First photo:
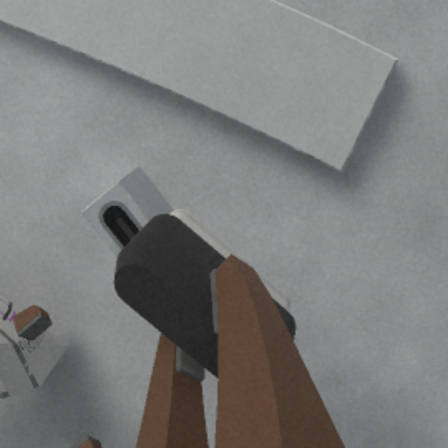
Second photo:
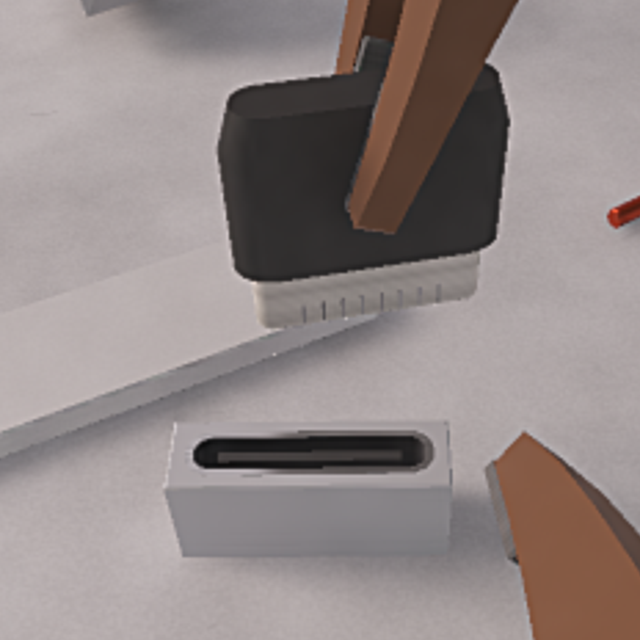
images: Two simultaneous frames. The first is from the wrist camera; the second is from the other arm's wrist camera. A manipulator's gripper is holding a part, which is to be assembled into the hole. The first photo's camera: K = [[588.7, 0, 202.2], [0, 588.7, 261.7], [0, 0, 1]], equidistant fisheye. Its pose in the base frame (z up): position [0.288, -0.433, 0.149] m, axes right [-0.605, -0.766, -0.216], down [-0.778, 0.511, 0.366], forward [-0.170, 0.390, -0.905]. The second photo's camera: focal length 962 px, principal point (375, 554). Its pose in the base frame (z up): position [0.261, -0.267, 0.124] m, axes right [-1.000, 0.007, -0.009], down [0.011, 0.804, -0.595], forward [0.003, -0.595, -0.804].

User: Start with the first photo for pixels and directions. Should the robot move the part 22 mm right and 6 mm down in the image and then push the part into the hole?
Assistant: No. That move goes the wrong way. Turn the part 13° clockwise, as seen from its back end. Move the part 22 mm left and 6 mm down in the image. Then slide it straight in.
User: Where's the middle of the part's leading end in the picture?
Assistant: (229, 262)
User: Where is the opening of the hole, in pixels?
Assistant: (150, 262)
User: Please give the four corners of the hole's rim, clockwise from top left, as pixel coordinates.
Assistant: (99, 215), (117, 201), (201, 308), (182, 320)
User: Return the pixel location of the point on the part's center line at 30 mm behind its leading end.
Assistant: (200, 325)
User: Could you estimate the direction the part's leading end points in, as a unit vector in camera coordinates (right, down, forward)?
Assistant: [0.22, -0.37, 0.90]
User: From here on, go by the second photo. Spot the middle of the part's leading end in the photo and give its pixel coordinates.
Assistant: (367, 302)
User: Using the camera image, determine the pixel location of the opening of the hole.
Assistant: (309, 452)
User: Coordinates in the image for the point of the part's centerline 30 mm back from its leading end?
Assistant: (365, 116)
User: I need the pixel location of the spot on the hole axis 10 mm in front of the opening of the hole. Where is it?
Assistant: (305, 404)
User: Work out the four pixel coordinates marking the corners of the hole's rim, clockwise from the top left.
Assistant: (196, 438), (424, 435), (426, 467), (191, 469)
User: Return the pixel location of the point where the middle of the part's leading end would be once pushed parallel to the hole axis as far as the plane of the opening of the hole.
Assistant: (368, 355)
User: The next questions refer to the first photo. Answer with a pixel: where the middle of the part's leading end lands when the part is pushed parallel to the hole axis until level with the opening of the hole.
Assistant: (237, 246)
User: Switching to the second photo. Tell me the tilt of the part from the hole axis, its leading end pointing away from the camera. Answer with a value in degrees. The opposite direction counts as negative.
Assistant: 0
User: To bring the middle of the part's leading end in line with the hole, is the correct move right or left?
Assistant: Left
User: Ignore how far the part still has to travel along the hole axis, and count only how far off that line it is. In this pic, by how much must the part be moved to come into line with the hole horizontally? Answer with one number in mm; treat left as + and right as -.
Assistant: +10 mm
